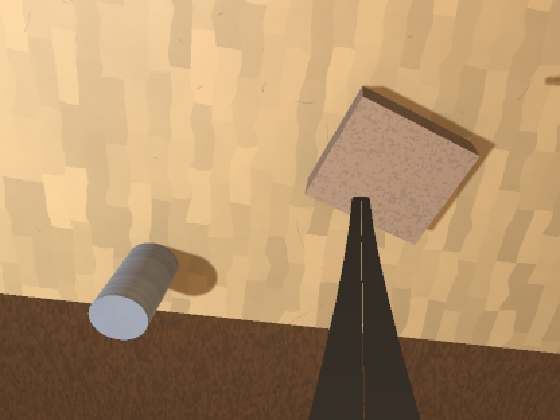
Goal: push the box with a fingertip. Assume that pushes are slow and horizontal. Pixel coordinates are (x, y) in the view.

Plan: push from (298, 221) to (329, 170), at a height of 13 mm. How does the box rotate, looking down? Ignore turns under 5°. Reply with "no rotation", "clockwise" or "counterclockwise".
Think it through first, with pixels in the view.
In the view, it goes mostly up.
The center of mass is at (389, 167).
The push's line passes left of the center of mass.
Pushing up, left of the center of mass, turns it clockwise.
Answer: clockwise
